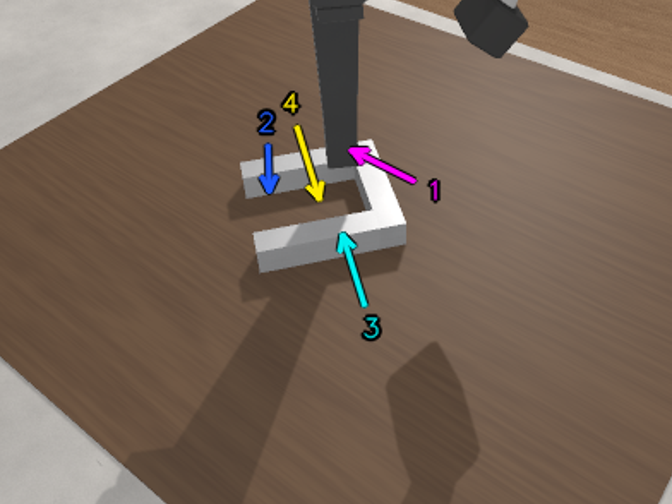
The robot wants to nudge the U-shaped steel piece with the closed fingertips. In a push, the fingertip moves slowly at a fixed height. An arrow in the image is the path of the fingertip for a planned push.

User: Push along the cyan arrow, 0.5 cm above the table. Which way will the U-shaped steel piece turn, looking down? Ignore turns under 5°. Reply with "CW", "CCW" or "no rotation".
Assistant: no rotation
